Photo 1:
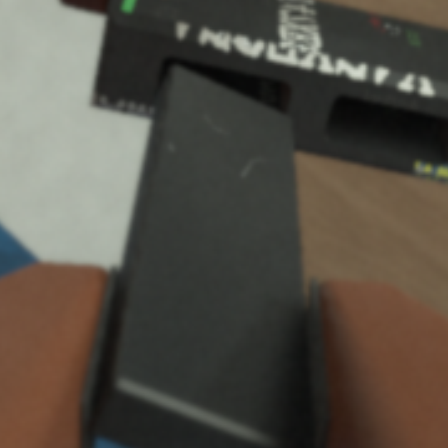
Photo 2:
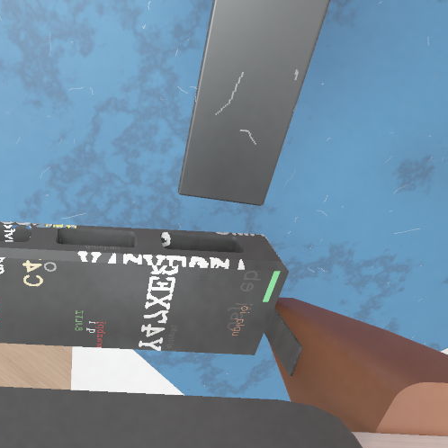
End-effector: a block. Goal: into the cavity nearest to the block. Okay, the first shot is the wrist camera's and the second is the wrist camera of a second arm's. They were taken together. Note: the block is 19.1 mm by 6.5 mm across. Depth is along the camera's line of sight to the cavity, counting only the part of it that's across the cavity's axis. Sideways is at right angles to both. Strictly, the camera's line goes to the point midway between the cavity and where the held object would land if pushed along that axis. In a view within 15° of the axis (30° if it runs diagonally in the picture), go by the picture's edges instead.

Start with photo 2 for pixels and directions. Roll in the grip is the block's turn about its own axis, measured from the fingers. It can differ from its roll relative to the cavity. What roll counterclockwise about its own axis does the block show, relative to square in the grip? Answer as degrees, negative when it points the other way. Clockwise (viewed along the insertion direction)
-22

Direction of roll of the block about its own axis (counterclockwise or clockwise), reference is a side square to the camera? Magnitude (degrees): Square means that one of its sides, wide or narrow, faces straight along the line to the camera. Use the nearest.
counterclockwise, 7°

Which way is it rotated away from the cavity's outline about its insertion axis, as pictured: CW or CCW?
CW

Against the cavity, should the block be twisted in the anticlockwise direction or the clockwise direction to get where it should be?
anticlockwise

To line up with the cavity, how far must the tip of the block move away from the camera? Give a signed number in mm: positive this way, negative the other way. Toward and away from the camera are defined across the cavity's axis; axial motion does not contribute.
3.4

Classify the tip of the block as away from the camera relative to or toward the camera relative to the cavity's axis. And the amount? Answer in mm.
toward, 3.4 mm
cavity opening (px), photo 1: (222, 93)
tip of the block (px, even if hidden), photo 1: (223, 109)
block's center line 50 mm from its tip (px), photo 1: (211, 297)
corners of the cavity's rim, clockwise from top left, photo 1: (162, 54), (294, 83), (281, 132), (152, 103)
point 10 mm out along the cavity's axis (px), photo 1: (221, 118)
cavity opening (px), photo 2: (201, 242)
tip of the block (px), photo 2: (219, 195)
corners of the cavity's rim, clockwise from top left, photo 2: (159, 232), (236, 236), (246, 253), (163, 249)
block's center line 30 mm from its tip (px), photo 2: (256, 49)
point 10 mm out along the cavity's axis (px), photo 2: (209, 207)
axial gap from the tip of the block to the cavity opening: 15.0 mm
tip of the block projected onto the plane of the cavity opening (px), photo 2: (205, 249)
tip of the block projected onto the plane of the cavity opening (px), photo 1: (226, 71)

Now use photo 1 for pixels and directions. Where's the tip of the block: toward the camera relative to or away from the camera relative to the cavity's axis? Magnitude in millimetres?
toward, 3.7 mm

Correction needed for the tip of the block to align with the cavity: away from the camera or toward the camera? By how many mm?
away, 3.7 mm
